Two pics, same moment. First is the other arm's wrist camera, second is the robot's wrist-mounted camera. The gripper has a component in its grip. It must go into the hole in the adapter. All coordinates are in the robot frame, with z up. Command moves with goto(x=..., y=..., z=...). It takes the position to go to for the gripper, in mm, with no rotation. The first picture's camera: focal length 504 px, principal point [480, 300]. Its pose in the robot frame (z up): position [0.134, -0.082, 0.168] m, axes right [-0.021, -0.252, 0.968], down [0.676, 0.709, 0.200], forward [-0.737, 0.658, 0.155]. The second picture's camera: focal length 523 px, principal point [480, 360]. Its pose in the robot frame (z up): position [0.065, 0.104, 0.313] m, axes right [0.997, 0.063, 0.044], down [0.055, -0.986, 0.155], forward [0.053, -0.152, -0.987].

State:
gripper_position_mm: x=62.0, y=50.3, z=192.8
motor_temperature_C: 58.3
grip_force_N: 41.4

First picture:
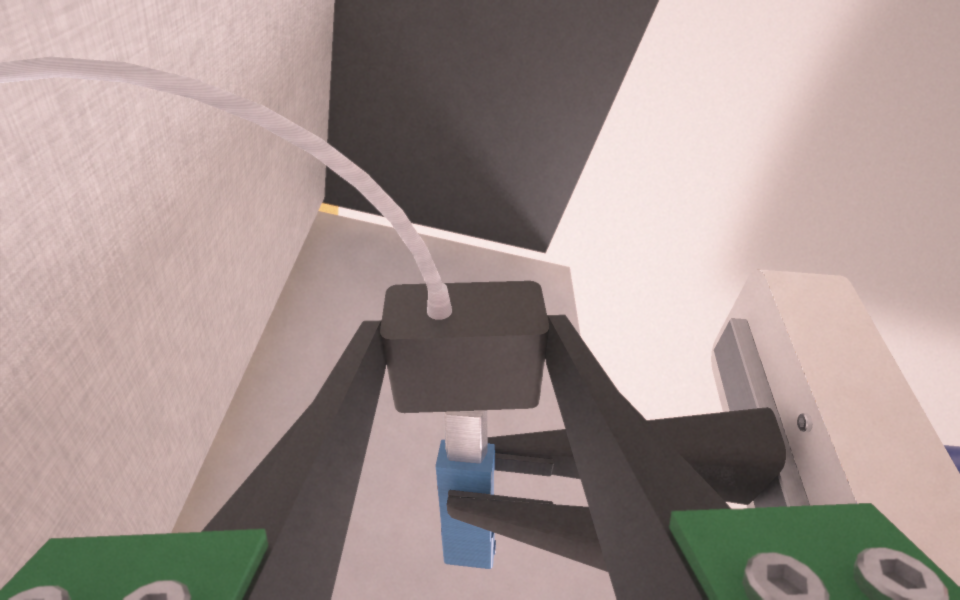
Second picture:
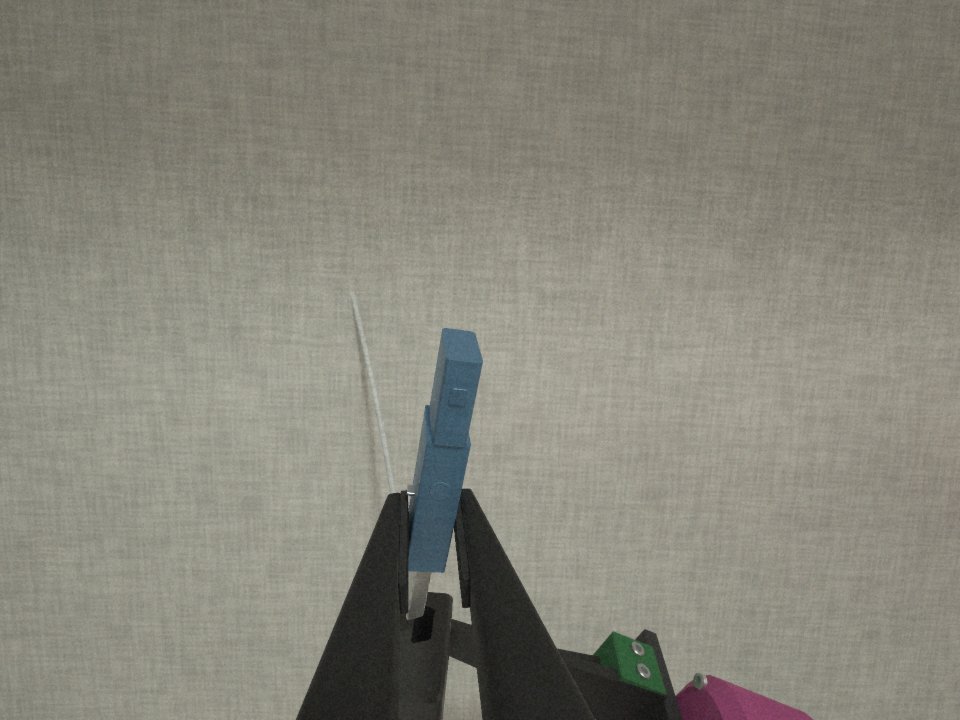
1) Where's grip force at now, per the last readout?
41.4 N
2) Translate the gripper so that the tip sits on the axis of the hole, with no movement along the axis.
goto(x=64.3, y=51.3, z=189.0)
